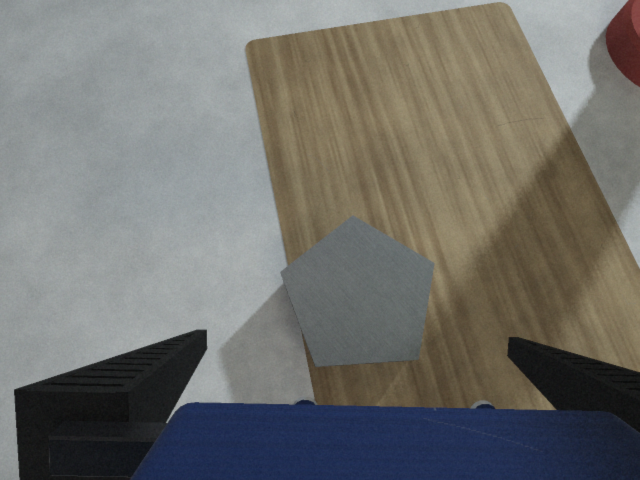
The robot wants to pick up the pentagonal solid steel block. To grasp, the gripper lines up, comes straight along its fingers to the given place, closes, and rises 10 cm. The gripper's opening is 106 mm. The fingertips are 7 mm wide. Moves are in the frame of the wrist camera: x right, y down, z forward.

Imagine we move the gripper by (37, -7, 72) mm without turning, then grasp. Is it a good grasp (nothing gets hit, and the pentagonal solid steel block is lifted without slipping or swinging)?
No

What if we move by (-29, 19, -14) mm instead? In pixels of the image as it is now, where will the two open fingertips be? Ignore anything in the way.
(100, 412) and (437, 419)

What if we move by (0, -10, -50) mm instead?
(142, 353) and (614, 364)

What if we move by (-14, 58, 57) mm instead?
(211, 427) and (424, 431)

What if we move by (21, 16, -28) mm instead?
(252, 422) and (627, 430)

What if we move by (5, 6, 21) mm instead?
(234, 340) and (494, 346)

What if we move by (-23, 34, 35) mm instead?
(178, 396) and (418, 401)

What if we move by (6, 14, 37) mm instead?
(245, 350) and (482, 355)

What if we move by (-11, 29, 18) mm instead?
(192, 399) and (458, 405)
